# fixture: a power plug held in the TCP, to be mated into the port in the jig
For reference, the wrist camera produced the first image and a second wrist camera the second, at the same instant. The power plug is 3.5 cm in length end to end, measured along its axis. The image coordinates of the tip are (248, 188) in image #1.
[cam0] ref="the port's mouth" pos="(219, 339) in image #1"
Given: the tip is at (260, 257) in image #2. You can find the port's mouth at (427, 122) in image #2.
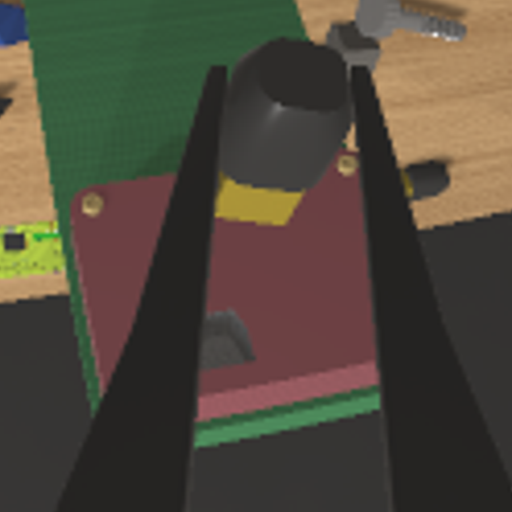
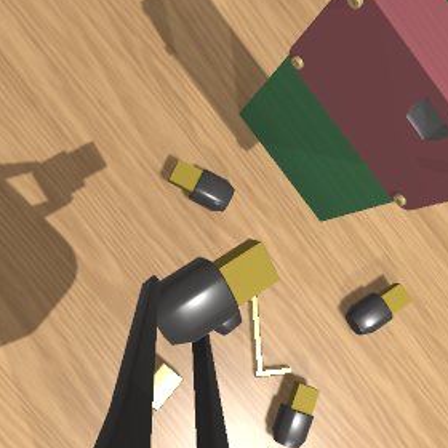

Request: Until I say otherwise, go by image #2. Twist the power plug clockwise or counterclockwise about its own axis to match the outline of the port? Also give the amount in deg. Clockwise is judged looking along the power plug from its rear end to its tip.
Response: 15.1 degrees counterclockwise
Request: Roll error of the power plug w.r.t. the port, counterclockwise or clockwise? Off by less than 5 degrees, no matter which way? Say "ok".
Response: clockwise
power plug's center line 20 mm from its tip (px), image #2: (203, 294)
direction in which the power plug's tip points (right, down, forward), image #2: [0.83, -0.52, 0.19]
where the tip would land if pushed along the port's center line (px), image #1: (219, 336)
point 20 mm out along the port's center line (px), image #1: (226, 303)
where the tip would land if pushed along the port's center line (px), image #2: (425, 122)
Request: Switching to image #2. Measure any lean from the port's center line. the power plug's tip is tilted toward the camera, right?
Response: no
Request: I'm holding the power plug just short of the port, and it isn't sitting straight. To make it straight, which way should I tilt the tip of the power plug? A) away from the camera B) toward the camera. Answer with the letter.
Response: B
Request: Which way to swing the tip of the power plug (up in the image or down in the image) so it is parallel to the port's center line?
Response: up
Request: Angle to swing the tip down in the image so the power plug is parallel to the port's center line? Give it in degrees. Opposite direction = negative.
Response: -6.1
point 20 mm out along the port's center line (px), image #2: (378, 162)
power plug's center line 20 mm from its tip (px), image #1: (277, 128)
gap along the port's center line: 6.59 cm
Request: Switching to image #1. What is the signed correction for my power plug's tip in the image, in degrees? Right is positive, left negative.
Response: 7.6°
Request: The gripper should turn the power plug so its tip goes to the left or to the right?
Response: So the tip goes to the right.
